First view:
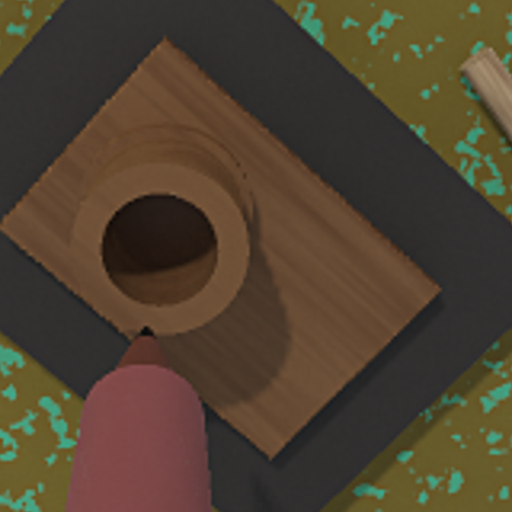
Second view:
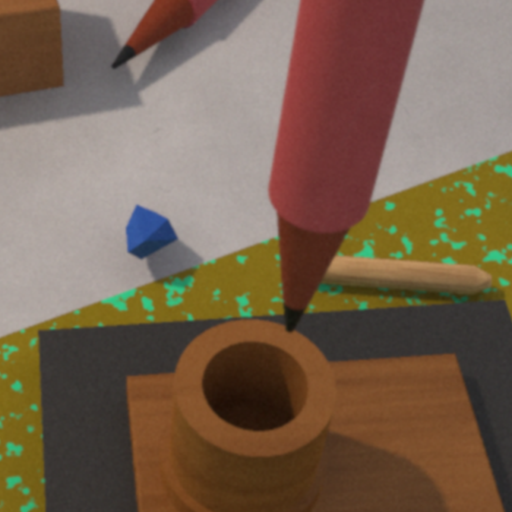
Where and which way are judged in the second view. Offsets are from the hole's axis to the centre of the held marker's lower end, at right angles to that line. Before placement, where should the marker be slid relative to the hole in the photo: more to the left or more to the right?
It should be slid more to the left.
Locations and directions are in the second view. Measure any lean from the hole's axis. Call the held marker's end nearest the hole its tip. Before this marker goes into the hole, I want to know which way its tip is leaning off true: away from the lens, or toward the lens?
Toward the lens
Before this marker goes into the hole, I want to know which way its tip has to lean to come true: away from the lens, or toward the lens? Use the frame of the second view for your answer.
Away from the lens
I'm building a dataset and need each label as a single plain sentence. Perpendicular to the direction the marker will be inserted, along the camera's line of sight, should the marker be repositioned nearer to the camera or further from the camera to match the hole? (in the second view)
It should be repositioned further from the camera.
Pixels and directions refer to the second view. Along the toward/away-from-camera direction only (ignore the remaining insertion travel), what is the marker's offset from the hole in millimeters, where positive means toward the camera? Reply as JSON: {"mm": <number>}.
{"mm": 4}
